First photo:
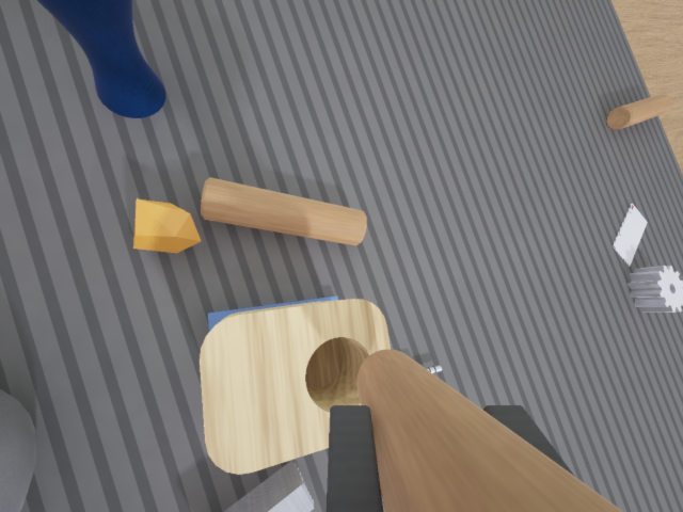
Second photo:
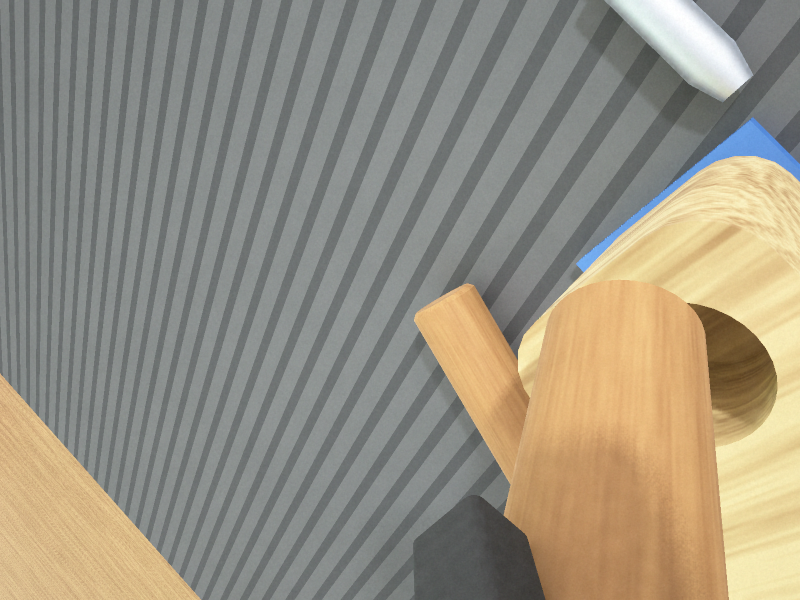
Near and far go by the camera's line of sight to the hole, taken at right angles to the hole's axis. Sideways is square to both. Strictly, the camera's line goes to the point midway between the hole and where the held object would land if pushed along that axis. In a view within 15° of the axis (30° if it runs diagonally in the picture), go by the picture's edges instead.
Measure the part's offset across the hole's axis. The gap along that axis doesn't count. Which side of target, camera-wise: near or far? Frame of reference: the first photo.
Far.
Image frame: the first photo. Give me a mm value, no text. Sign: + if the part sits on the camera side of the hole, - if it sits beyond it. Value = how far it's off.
-10.8
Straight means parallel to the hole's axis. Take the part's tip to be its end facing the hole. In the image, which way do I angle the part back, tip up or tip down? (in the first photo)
Tip down
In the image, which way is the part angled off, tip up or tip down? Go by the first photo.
Tip up
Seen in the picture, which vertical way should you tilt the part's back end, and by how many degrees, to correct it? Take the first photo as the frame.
Up, 10°
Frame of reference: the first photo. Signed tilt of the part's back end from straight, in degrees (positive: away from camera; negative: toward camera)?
-17°
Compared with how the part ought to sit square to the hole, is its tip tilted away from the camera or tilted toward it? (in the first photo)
Away from the camera
